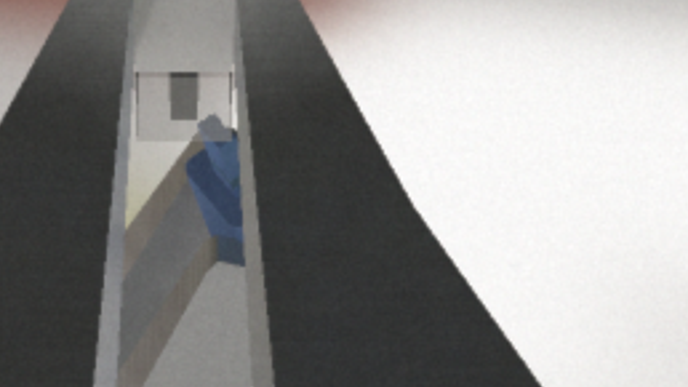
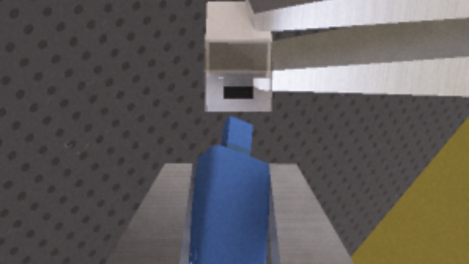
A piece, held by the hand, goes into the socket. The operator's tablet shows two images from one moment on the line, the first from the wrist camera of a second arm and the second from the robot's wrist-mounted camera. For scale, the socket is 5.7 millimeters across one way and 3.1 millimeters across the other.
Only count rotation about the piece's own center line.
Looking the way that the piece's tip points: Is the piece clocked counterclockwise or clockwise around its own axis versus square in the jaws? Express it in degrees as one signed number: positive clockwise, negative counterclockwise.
31
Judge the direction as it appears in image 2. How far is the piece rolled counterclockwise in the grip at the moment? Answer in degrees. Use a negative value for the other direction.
-31
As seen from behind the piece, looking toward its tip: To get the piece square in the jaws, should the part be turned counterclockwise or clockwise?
Counterclockwise
